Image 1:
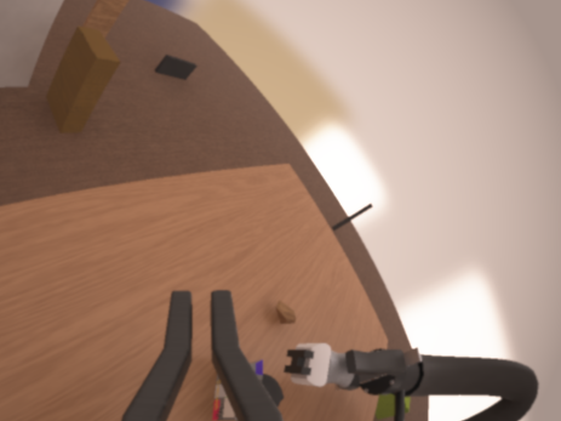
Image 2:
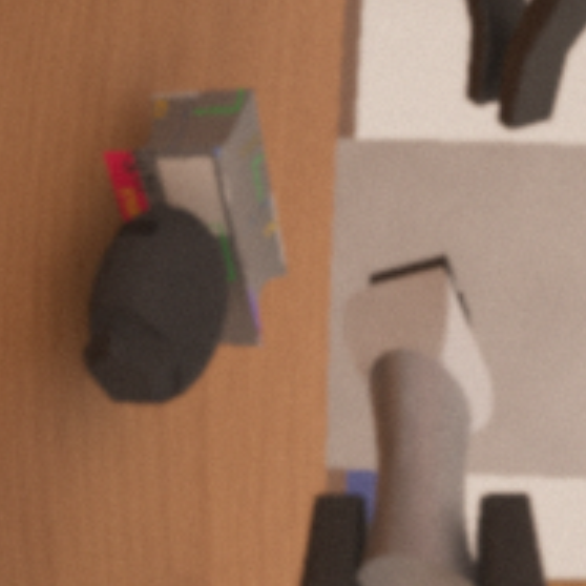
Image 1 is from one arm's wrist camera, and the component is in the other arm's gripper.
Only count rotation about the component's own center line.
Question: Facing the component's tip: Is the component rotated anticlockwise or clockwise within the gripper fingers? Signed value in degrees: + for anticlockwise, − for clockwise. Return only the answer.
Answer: -18
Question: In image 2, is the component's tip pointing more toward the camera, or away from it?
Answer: Away
